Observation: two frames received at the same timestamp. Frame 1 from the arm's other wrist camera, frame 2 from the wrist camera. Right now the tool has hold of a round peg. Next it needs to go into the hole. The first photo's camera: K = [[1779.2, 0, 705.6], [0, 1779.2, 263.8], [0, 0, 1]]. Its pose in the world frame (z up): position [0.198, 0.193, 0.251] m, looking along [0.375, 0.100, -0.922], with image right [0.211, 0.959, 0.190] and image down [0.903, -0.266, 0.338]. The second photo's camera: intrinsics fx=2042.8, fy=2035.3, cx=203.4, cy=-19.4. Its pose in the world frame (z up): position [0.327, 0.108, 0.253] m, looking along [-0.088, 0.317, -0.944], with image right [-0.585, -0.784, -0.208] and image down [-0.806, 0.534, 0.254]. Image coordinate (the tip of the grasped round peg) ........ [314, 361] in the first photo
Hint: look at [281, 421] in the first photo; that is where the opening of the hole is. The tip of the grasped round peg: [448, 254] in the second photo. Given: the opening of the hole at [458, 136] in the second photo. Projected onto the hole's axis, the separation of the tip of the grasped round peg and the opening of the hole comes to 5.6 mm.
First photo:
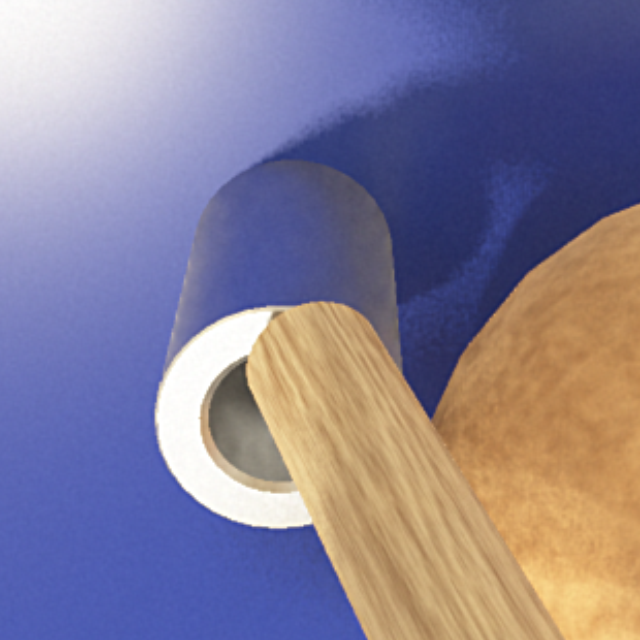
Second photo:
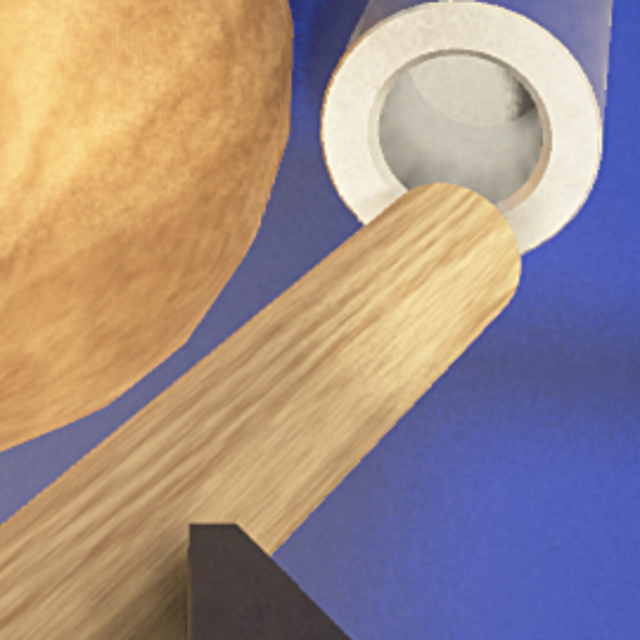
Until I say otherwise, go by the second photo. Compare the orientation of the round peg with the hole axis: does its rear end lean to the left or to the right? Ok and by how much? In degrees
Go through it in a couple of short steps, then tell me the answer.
Leading end at [448, 254]
50 mm back along its center line: [215, 472]
If it were straight, that would be at [386, 504]
The difference has a component of 174.5 px to the left
At about 13.05 px/mm, that's 174.5 / 13.05 = 13.4 mm
Its rear end leans asin(13.4 / 50) = 16° that way, so its leading end points to the right
Final answer: 16 degrees left
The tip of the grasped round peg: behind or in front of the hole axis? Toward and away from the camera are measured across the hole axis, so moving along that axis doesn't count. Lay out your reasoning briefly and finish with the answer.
The second photo: leading end at [448, 254], hole at [458, 136]
The first photo: leading end at [314, 361], hole at [281, 421]
Let g be the gap along the axis, d the offset away from the second photo's camera, and s the offset to the right in the second photo
s ≈ 2.0 mm
In the second photo it looks 11.5 mm out along the axis: 0.34 g + 0.94 d - 0.01 s = 11.5
In the first photo it looks -6.8 mm out along the axis: 0.42 g - 0.8 d - 0.43 s = -6.8
Solving: g = 5.4 mm, d = 10.3 mm
Final answer: Behind
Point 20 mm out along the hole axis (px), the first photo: [276, 501]
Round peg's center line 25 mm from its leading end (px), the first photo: [376, 477]
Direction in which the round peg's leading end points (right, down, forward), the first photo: [-0.43, -0.42, 0.80]
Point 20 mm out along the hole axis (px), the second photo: [439, 208]
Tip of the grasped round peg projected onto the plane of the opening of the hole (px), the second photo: [454, 233]
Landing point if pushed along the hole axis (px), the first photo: [314, 343]
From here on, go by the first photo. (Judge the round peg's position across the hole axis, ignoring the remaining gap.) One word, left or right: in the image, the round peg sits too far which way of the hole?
right
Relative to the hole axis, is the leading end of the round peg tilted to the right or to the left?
Left
